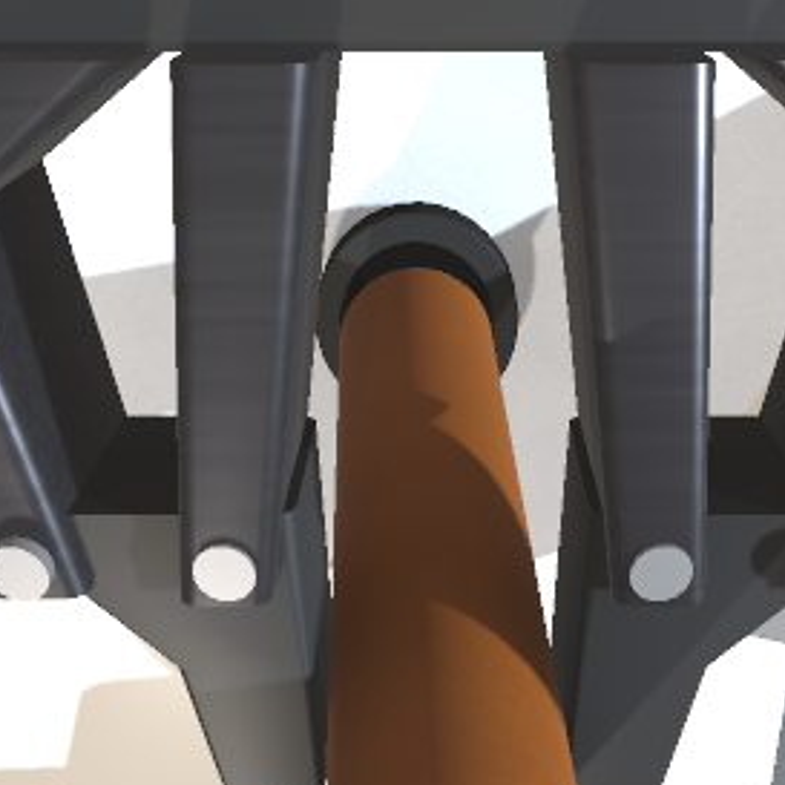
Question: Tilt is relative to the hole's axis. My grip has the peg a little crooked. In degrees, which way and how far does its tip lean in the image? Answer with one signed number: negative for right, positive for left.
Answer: 3.6°

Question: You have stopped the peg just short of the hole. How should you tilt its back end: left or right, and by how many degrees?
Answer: Left, 3.6°

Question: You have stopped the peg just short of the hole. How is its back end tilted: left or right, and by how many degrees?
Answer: Right, 3.6°

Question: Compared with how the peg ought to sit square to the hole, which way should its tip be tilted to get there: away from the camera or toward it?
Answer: Away from the camera
